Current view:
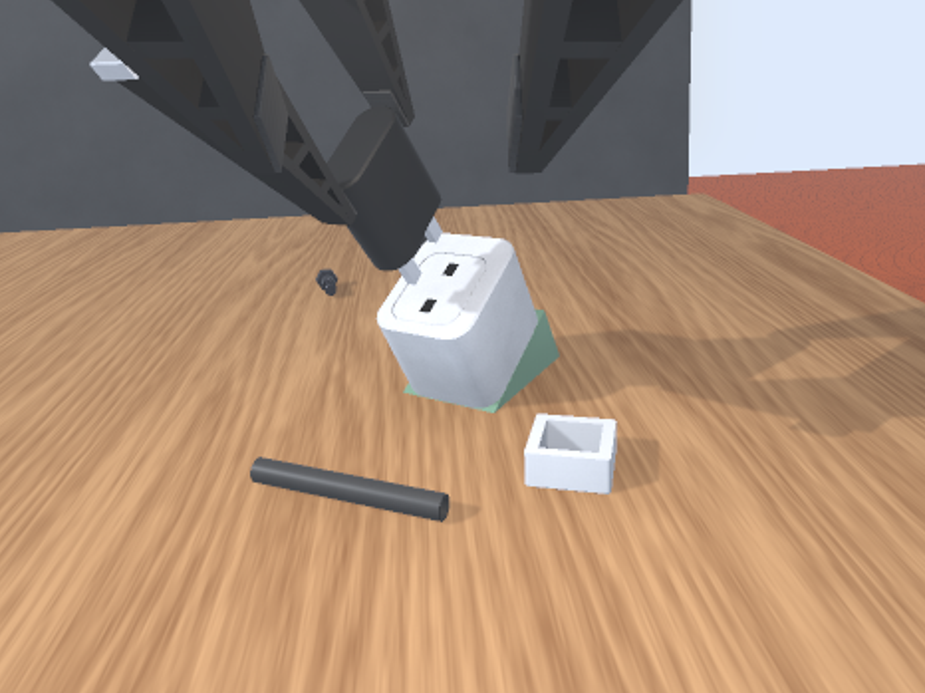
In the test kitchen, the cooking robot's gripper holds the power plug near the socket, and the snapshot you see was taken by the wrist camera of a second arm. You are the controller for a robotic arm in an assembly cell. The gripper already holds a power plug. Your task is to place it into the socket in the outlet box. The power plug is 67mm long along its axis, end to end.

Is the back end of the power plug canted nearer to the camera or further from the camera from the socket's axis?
Nearer

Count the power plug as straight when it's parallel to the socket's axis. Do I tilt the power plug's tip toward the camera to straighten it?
Yes.

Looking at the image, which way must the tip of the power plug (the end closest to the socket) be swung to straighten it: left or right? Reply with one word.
left

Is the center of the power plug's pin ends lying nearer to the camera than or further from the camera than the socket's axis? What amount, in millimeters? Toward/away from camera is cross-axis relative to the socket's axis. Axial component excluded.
Nearer, 0.1 mm
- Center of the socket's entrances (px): (439, 287)
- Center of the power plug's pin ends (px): (425, 257)
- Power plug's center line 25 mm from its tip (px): (402, 219)
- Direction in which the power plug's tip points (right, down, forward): [0.35, 0.64, 0.68]
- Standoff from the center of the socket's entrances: 18.0 mm
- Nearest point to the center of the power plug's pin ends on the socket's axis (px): (426, 257)
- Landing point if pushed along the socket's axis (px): (439, 287)
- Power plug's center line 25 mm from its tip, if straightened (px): (406, 212)
